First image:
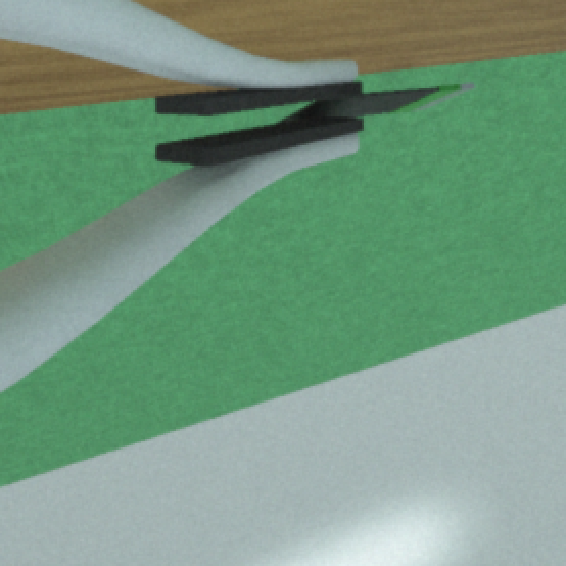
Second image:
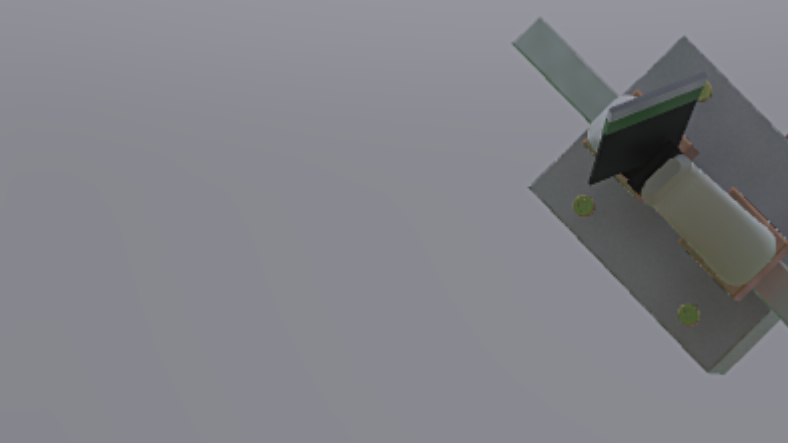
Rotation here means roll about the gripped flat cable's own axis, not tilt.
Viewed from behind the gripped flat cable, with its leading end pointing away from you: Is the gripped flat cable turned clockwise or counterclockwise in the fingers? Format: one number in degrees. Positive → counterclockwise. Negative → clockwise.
19
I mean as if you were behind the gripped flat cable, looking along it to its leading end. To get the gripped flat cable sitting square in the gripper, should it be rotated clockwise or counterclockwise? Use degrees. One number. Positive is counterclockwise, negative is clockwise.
-19
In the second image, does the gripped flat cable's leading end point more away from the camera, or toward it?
Toward
